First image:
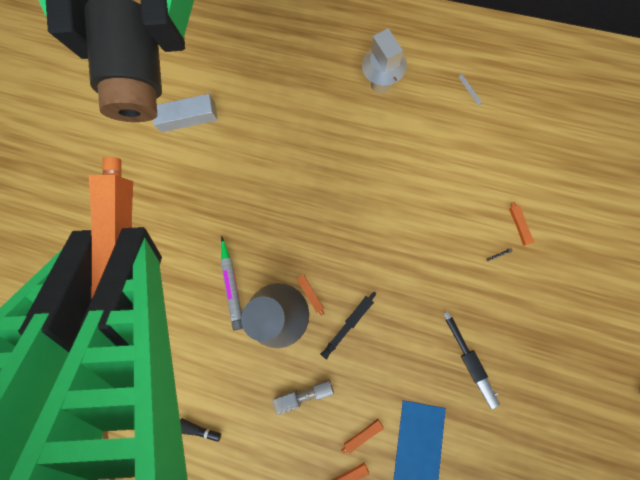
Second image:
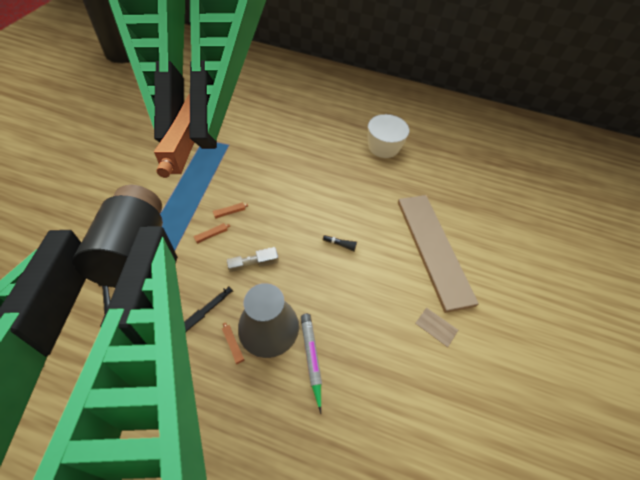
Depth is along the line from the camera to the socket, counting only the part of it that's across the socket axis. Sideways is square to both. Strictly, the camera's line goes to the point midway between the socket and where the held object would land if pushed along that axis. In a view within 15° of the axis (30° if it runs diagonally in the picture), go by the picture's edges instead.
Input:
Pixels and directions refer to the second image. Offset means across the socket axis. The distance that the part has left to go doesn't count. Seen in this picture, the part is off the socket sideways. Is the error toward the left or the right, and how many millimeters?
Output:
Toward the right, 2.9 mm

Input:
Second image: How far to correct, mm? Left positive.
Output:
2.9 mm

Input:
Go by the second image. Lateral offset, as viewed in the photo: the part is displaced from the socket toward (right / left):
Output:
Right

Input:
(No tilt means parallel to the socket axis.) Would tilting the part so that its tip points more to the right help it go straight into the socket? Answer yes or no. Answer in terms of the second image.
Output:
yes

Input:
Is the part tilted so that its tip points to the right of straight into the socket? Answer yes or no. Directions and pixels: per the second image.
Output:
no

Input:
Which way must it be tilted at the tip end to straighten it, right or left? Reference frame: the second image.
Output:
right

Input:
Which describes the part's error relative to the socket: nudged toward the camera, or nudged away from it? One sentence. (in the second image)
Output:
It's nudged toward the camera.
